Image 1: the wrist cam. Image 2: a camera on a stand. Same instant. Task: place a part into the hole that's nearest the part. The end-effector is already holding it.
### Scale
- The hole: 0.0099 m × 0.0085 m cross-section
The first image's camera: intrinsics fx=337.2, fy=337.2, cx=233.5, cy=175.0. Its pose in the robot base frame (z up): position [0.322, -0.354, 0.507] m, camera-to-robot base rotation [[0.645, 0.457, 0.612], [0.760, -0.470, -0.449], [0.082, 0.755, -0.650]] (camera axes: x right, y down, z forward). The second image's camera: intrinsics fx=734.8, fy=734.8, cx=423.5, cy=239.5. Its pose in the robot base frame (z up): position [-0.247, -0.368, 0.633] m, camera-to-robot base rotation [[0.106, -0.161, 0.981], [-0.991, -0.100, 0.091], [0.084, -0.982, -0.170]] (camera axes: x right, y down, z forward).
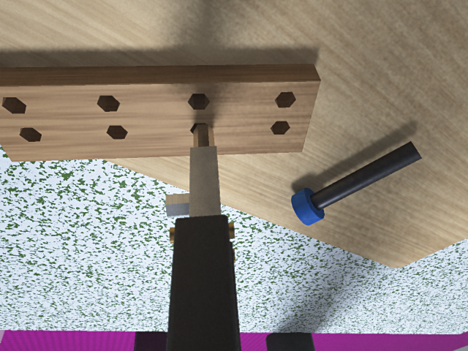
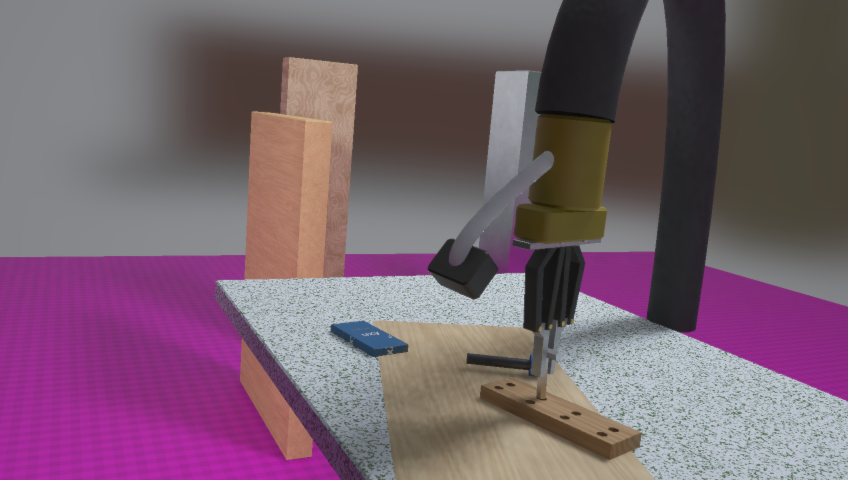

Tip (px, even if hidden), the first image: x=203, y=130
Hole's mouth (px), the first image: x=200, y=130
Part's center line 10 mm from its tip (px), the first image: x=204, y=144
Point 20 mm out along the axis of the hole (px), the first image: x=201, y=160
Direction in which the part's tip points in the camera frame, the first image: [-0.10, -0.73, 0.68]
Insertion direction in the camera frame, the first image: [-0.08, -0.76, 0.65]
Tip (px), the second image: x=540, y=397
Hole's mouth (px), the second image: x=542, y=398
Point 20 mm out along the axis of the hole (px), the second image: x=544, y=377
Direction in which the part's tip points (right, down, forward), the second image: [-0.05, 0.98, 0.19]
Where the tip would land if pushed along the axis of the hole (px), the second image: x=540, y=397
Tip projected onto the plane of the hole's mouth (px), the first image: x=203, y=130
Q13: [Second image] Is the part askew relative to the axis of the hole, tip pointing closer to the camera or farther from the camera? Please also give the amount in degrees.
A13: Farther, 1°
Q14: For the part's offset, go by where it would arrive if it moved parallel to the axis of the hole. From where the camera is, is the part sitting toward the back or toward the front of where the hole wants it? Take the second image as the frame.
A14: back
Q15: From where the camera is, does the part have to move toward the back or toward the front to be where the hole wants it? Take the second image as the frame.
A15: front
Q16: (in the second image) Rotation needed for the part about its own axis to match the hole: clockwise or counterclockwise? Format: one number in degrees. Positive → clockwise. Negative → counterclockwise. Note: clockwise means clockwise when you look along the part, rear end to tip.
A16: 3
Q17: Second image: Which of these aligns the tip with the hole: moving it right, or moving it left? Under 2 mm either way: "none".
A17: none
